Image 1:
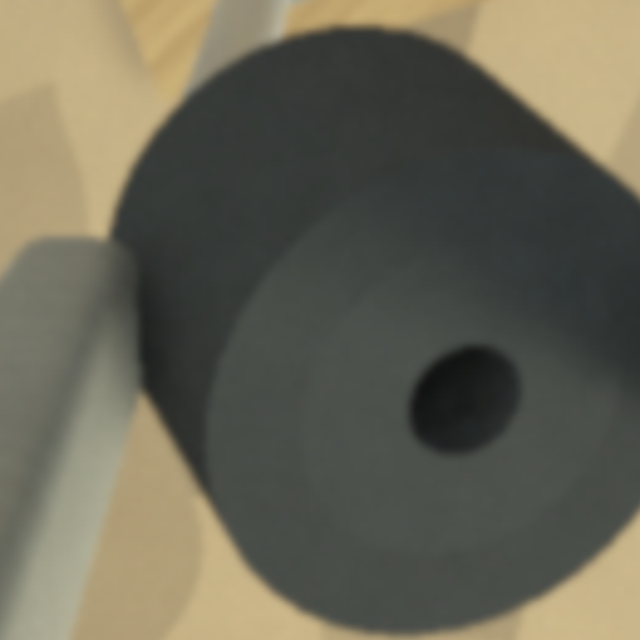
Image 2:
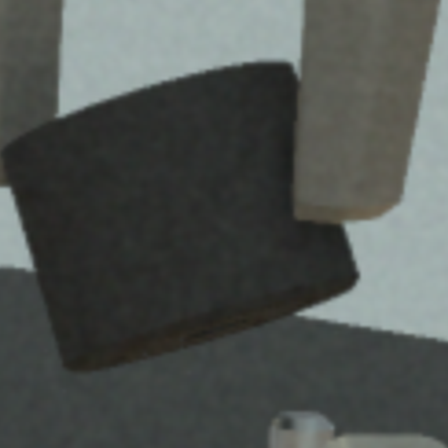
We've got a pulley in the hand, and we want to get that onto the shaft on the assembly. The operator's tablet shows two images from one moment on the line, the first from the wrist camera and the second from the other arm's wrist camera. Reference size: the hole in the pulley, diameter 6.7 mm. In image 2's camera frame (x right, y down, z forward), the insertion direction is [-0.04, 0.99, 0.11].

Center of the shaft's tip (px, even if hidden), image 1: (191,207)
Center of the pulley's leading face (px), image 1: (328,241)
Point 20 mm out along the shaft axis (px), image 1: (148,347)
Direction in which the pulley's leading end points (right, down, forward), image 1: [-0.39, -0.32, 0.86]
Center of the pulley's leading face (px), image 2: (213,330)
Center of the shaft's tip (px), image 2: (303,415)
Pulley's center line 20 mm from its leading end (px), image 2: (152,130)
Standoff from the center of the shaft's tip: 6.9 mm
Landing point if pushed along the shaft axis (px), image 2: (210,402)
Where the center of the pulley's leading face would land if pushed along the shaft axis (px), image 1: (335,198)
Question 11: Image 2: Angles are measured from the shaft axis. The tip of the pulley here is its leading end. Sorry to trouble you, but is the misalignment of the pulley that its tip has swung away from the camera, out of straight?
No
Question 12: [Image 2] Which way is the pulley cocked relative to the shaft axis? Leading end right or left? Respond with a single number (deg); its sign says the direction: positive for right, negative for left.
20
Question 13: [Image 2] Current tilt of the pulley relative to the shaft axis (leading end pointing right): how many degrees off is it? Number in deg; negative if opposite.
20
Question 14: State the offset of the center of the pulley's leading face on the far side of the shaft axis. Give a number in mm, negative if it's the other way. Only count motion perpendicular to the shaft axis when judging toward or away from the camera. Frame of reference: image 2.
3.9
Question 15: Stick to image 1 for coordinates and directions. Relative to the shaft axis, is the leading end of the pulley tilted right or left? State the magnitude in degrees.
Left, 23°
